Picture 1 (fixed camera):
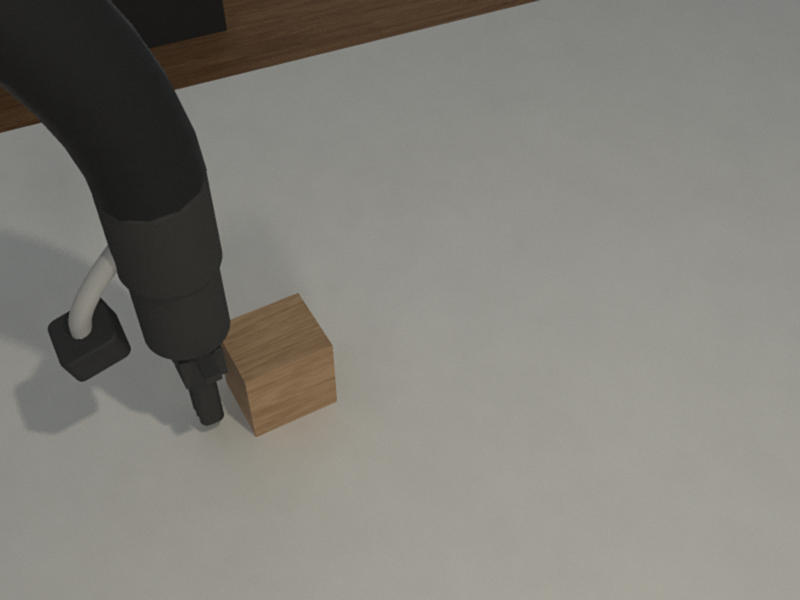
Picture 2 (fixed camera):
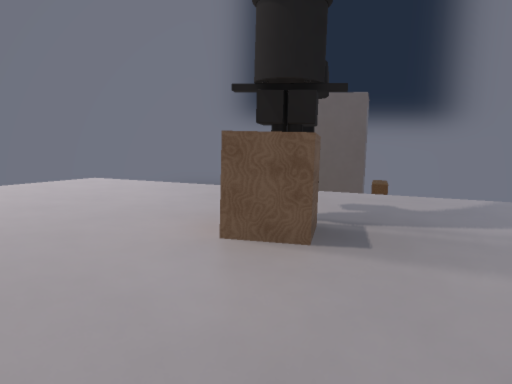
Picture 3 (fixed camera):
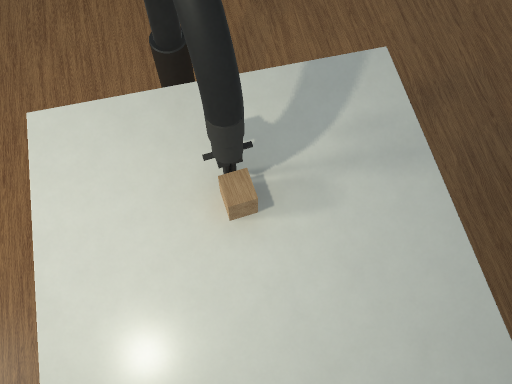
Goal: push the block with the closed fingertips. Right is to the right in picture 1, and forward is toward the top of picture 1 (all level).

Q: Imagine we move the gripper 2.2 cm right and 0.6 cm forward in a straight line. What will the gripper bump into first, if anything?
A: The block
